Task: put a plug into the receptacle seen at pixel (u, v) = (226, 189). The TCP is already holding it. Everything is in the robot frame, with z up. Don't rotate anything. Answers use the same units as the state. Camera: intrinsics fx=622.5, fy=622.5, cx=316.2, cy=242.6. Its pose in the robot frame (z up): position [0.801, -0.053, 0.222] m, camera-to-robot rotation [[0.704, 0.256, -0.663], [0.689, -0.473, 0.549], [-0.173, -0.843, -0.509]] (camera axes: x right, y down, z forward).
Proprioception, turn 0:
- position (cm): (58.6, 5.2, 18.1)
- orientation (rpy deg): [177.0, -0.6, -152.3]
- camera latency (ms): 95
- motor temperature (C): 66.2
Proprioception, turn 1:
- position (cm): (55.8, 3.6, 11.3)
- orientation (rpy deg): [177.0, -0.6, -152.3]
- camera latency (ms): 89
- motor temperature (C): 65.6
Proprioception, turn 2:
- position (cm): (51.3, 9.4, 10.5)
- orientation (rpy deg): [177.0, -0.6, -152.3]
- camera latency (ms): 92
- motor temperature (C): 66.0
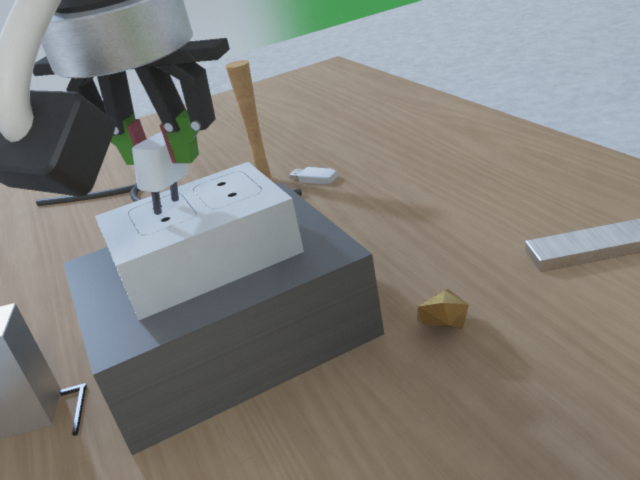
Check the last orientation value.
[177.0, -0.6, -152.3]
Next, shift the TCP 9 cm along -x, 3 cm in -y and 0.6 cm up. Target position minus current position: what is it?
(-9.0, -3.0, 0.6)
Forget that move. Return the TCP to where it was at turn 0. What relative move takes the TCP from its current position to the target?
(7.3, -4.2, 7.6)
